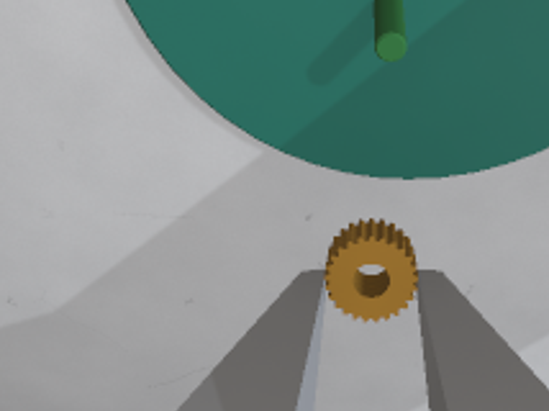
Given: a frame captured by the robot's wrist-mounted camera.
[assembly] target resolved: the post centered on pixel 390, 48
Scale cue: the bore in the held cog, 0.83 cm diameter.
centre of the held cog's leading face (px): (371, 259)
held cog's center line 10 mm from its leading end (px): (371, 276)
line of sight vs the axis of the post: 29°
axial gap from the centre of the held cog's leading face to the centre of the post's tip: 4.3 mm
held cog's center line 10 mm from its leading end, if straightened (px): (371, 290)
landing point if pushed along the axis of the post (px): (371, 246)

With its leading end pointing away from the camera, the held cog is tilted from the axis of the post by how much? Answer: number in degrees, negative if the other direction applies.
23

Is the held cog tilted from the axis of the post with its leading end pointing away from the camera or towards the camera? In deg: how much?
away, 23°

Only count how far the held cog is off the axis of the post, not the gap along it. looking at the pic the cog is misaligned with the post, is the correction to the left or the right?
to the right

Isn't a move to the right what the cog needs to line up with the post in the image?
Yes

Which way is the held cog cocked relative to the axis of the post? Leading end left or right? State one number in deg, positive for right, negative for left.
0

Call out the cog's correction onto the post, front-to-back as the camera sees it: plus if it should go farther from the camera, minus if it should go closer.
-53.1 mm

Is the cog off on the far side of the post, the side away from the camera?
Yes
